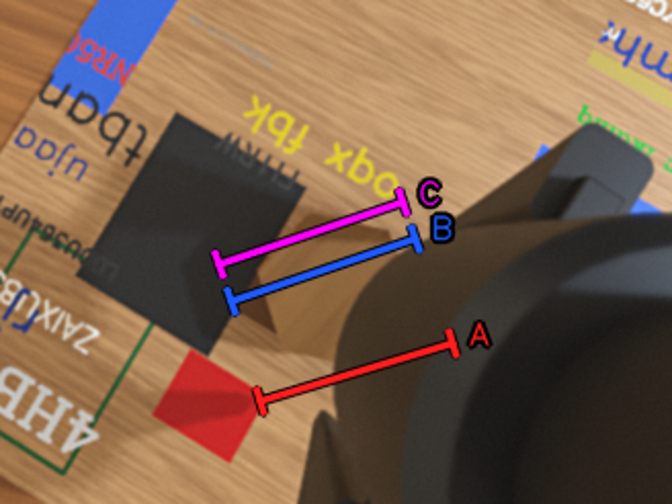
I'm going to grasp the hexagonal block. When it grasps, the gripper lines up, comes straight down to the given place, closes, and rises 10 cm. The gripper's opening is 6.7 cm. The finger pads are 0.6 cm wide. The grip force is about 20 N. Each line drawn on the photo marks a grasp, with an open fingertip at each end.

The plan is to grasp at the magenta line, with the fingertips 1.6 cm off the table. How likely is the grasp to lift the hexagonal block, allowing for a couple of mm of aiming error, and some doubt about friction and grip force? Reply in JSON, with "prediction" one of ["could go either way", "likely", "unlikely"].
{"prediction": "unlikely"}
